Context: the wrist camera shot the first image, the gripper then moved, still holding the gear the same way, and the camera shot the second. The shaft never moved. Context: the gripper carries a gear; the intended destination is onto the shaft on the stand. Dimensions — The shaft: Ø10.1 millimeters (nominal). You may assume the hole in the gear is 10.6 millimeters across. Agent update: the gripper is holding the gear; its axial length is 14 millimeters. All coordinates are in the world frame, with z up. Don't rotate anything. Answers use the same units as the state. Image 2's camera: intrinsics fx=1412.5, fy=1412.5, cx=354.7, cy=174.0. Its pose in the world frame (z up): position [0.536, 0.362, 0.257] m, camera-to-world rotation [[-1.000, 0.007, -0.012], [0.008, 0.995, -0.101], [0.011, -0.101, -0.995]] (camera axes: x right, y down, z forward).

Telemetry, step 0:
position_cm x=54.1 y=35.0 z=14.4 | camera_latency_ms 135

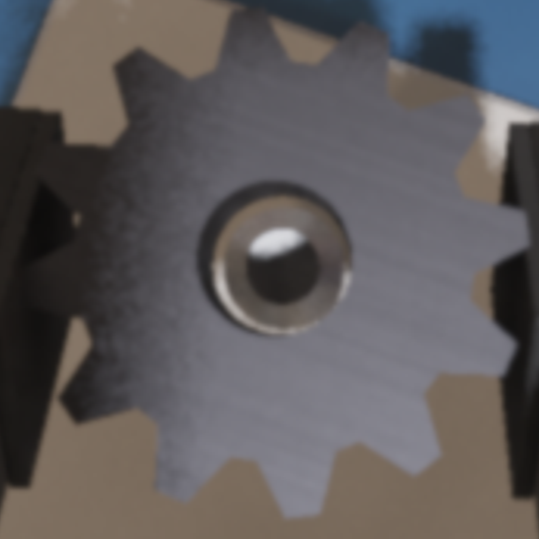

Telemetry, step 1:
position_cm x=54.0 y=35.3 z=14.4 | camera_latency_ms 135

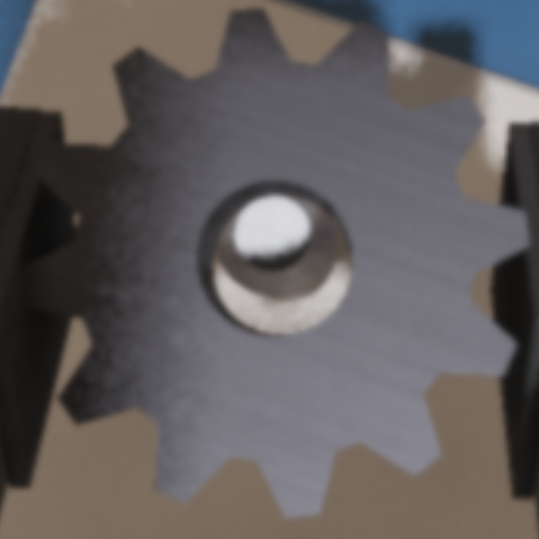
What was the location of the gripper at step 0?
x=54.1 y=35.0 z=14.4

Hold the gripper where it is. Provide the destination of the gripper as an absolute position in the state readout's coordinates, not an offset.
x=54.0 y=35.3 z=14.4
